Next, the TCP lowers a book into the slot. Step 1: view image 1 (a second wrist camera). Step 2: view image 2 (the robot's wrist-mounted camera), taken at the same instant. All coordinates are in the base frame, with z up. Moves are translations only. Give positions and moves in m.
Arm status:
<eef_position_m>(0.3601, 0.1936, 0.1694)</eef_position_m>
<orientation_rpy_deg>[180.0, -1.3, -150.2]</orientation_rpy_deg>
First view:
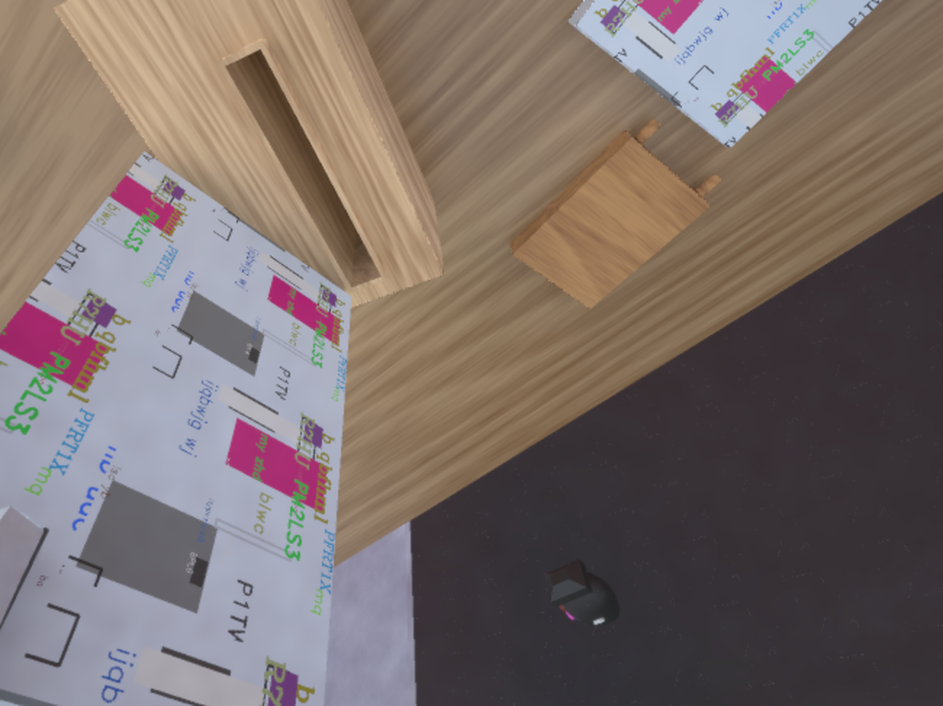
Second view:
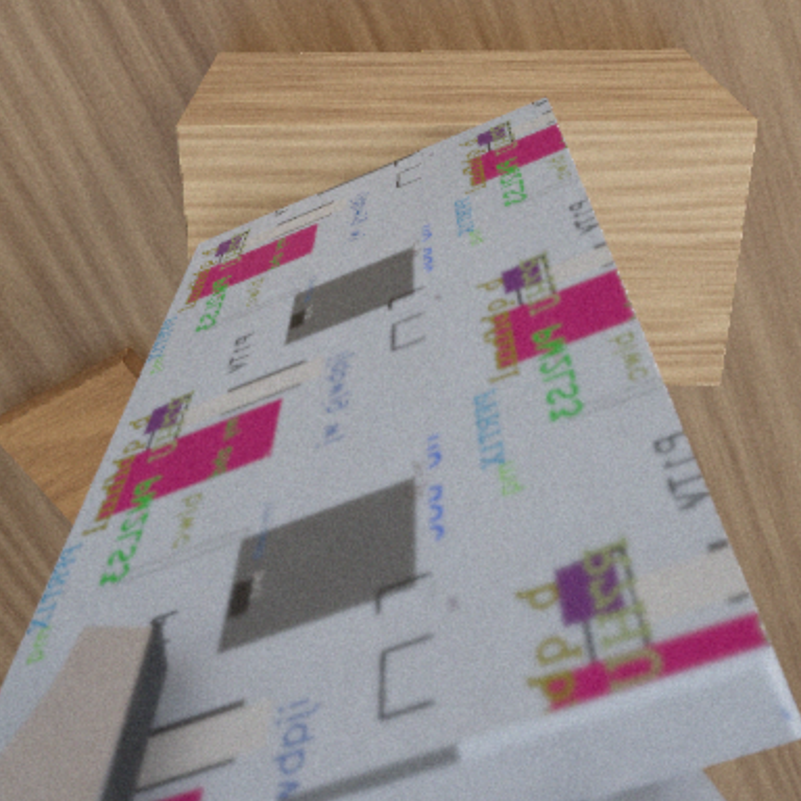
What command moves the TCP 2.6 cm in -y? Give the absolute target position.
(0.3601, 0.1676, 0.1694)

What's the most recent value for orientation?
[180.0, -1.3, -150.2]

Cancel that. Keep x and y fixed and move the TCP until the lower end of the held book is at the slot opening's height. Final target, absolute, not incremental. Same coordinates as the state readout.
(0.3601, 0.1936, 0.1684)
